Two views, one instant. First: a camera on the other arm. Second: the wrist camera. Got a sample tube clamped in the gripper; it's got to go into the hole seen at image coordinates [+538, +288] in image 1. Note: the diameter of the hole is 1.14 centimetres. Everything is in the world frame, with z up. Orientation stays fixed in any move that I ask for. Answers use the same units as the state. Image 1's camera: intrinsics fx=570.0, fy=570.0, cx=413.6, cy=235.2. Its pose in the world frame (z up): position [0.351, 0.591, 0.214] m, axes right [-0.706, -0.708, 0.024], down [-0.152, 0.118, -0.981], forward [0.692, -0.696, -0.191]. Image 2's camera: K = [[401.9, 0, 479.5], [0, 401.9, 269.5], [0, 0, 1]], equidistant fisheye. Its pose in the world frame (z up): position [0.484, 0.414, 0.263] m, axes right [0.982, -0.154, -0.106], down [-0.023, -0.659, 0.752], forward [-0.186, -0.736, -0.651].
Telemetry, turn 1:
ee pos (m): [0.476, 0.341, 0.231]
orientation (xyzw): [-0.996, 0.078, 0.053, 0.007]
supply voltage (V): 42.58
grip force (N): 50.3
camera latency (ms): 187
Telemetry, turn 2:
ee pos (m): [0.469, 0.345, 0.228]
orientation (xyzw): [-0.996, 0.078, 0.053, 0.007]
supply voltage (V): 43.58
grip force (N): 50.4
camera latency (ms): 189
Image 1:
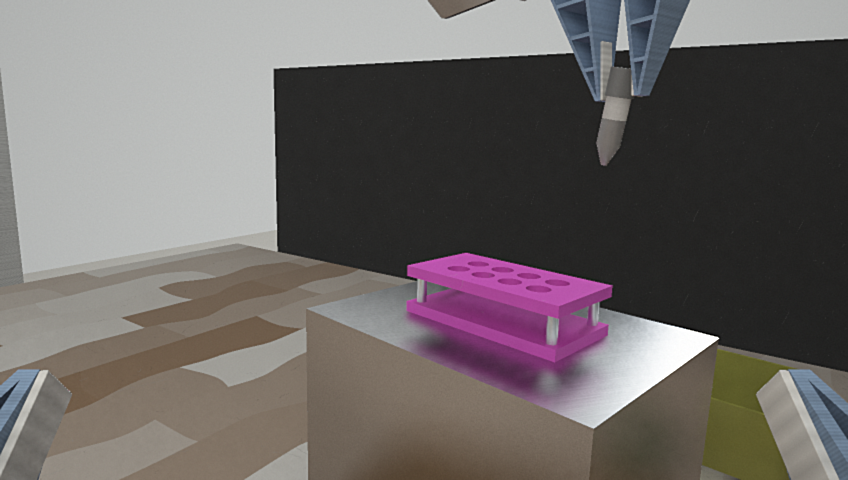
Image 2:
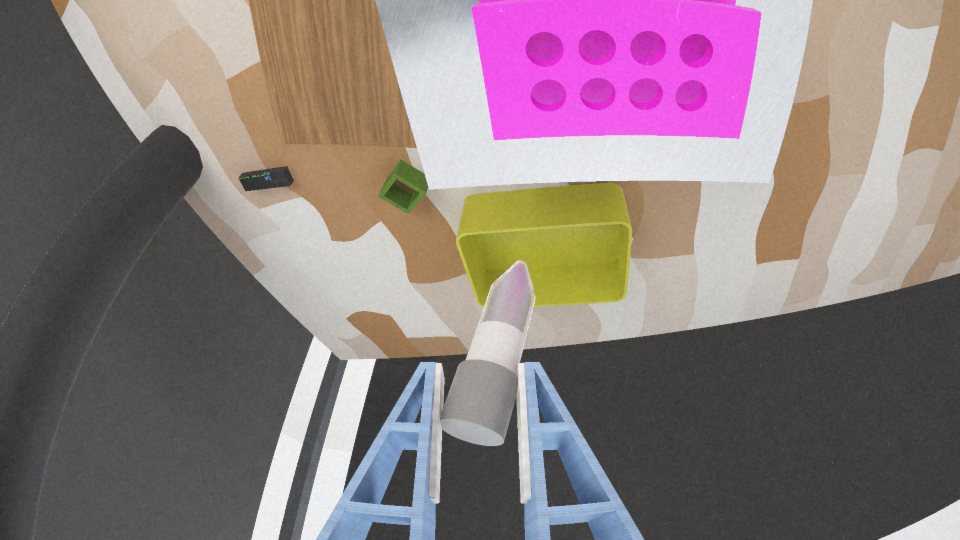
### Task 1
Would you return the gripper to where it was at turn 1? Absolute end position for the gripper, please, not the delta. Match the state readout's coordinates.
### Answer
[0.476, 0.341, 0.231]

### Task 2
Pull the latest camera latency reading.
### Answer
189 ms

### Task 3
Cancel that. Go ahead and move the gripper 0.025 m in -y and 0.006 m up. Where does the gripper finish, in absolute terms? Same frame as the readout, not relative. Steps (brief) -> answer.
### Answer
Now at [0.469, 0.345, 0.228]
Move by [0.000, -0.025, 0.006]
x: 0.469 + 0.000 = 0.469
y: 0.345 - 0.025 = 0.320
z: 0.228 + 0.006 = 0.234
=> [0.469, 0.320, 0.234]
